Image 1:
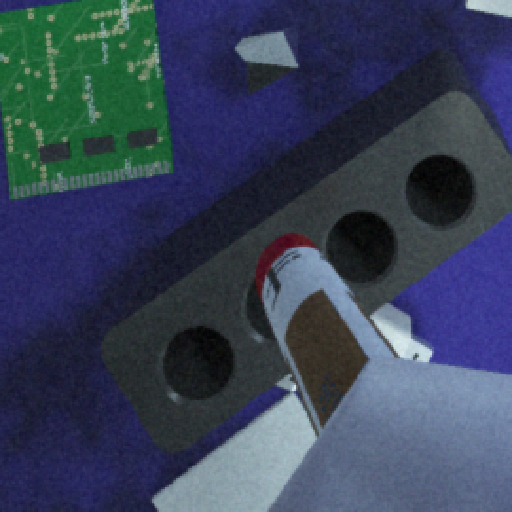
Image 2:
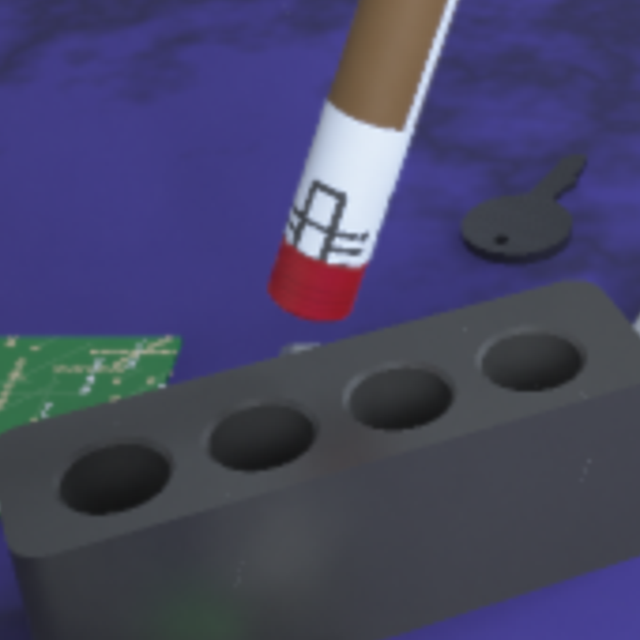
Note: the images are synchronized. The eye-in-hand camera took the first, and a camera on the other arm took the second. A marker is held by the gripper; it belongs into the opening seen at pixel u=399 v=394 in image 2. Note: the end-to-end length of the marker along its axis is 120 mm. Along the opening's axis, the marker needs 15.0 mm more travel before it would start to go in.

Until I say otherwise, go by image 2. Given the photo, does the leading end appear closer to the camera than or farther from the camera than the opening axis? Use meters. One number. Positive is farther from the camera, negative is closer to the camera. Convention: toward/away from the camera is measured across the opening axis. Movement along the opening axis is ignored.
+0.010

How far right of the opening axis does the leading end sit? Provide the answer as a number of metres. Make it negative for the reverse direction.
-0.014

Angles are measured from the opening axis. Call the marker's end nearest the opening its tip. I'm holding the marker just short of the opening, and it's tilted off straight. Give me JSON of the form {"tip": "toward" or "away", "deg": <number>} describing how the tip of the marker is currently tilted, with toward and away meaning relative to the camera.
{"tip": "toward", "deg": 7}

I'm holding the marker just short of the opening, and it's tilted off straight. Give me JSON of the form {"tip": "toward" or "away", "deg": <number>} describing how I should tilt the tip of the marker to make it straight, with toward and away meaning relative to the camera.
{"tip": "away", "deg": 7}
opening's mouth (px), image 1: (360, 249)
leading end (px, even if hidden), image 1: (287, 269)
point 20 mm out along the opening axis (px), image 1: (357, 301)
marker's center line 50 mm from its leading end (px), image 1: (343, 368)
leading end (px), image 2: (307, 302)
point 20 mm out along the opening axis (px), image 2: (391, 301)
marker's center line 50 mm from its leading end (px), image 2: (393, 45)
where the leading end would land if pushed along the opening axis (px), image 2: (316, 371)
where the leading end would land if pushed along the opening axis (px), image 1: (296, 232)
